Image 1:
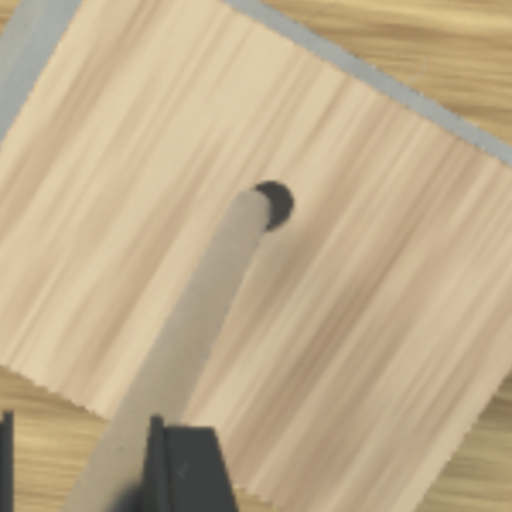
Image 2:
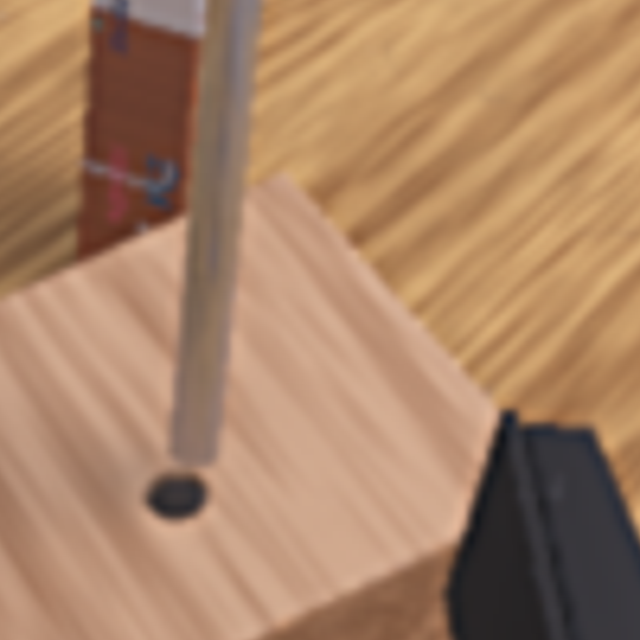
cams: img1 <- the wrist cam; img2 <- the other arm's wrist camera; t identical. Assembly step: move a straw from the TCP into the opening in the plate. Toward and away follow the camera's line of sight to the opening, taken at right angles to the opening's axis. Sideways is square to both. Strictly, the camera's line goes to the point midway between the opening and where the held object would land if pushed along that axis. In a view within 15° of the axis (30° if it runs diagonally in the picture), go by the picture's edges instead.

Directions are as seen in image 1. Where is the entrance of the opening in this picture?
(269, 206)
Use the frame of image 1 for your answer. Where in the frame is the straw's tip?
(250, 210)
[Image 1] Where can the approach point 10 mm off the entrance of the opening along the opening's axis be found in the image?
(281, 225)
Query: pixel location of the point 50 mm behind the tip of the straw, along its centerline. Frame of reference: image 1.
(198, 315)
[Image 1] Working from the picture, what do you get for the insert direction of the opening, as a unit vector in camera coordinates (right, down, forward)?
[-0.02, -0.30, 0.95]
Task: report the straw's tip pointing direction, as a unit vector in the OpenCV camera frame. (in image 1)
[0.24, -0.27, 0.93]
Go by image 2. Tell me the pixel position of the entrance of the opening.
(176, 495)
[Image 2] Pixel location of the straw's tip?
(193, 452)
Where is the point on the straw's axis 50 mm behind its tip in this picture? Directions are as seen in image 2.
(229, 63)
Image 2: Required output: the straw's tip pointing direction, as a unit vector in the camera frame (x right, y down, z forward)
[-0.02, 0.85, 0.53]
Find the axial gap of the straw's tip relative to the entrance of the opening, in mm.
4.4 mm
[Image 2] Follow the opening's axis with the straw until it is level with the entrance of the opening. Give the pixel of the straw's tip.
(197, 477)
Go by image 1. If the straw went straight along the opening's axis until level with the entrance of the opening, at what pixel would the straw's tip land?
(245, 202)
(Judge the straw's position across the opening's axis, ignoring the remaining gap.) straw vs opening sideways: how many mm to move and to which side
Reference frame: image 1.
2.5 mm, right
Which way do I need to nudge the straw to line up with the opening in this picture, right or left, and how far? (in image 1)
Right, 2.5 mm
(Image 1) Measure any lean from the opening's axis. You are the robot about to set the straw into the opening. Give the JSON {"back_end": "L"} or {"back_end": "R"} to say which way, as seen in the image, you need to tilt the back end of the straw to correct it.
{"back_end": "R"}
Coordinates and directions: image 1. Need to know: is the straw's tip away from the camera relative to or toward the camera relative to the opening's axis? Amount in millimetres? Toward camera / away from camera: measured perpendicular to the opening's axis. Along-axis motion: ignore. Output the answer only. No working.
toward, 2.3 mm
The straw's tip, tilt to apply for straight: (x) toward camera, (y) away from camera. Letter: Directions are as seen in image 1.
x
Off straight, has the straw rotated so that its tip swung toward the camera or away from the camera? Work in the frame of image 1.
Away from the camera
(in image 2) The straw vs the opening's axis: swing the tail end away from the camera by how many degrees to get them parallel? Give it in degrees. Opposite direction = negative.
-11
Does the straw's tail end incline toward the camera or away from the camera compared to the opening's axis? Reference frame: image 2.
away
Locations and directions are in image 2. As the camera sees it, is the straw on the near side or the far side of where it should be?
the far side
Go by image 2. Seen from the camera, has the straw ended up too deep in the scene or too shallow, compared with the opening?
Too deep
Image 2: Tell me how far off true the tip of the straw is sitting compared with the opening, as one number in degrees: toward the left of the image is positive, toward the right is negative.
10°
